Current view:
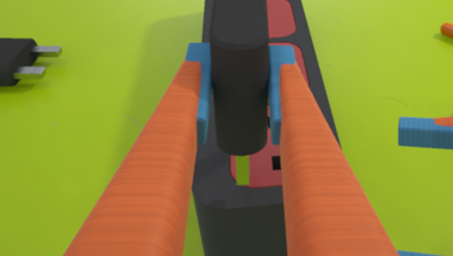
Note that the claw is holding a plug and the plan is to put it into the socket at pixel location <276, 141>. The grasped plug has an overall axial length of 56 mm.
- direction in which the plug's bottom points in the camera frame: [-0.04, 0.82, 0.58]
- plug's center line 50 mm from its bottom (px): (240, 29)
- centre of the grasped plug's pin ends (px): (243, 154)
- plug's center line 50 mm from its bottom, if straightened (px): (231, 29)
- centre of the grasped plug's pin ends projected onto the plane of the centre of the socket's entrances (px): (244, 168)
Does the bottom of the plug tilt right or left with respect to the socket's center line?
left
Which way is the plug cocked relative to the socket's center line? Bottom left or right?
left
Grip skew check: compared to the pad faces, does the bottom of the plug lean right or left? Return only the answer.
right
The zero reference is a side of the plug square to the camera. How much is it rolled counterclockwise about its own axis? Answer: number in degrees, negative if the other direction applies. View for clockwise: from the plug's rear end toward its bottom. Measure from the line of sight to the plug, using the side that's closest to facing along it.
-2
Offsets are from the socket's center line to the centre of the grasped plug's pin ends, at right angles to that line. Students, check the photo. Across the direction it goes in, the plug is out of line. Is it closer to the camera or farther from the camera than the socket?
Closer
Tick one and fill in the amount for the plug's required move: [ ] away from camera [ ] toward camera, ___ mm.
Away from camera, 12.7 mm
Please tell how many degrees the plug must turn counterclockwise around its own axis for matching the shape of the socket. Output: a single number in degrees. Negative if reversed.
2
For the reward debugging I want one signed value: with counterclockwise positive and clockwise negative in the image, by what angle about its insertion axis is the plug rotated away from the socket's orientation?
-2°
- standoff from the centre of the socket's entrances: 7.2 mm
